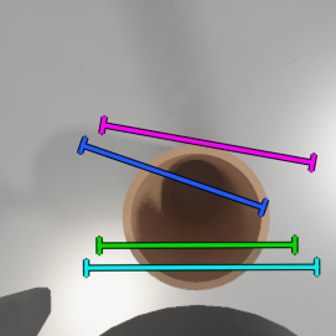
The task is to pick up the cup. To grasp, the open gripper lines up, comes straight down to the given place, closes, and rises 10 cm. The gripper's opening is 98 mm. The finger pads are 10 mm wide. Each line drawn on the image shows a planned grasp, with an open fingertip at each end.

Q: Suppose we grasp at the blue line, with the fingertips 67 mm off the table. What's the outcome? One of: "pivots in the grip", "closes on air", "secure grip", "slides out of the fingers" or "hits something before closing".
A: secure grip
